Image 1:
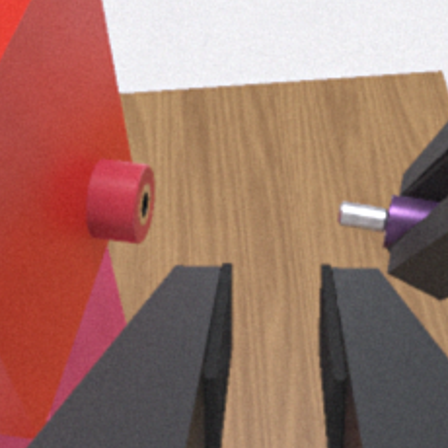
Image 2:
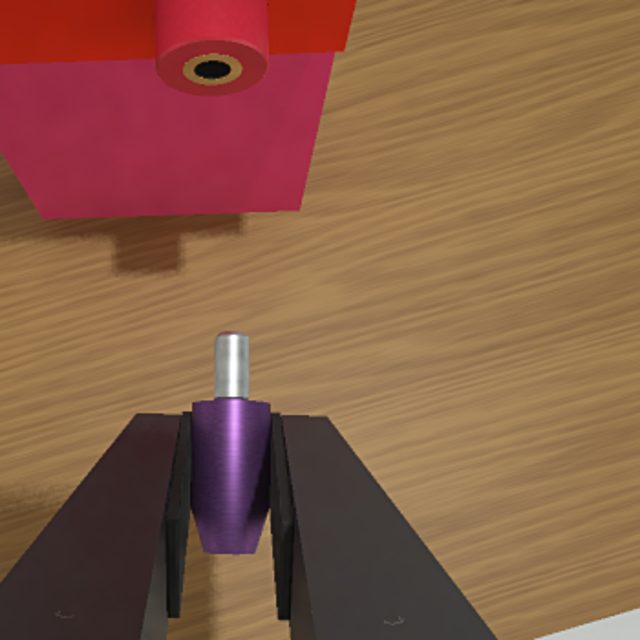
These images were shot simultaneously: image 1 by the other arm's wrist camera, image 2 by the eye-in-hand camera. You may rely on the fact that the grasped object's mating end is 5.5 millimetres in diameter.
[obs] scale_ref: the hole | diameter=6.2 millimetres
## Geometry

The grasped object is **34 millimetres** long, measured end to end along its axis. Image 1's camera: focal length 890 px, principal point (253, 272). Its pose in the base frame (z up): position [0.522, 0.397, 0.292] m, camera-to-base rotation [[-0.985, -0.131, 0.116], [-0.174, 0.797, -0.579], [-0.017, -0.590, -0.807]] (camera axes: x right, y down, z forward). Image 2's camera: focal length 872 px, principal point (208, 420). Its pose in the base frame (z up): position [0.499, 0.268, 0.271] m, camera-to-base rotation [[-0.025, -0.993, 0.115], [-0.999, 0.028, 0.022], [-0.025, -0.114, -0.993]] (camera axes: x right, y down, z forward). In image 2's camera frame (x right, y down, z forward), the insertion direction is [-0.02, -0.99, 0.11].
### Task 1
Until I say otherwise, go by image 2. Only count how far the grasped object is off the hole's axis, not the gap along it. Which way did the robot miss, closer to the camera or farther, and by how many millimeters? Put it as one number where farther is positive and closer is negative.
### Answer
-3 mm
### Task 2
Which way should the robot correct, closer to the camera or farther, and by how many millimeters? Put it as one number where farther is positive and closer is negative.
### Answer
+3 mm
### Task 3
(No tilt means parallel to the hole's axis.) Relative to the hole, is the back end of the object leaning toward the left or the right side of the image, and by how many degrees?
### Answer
Toward the left side, 2.3 degrees
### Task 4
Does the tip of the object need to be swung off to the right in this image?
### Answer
No.
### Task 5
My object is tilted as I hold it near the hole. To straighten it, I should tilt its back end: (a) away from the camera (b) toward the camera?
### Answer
b
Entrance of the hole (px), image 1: (145, 204)
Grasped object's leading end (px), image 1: (338, 212)
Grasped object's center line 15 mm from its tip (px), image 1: (405, 224)
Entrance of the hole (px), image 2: (212, 69)
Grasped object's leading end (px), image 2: (232, 333)
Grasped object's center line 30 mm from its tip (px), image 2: (229, 528)
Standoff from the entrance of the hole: 45 mm
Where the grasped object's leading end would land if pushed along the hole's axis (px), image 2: (224, 59)
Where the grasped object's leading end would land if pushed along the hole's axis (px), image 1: (145, 189)
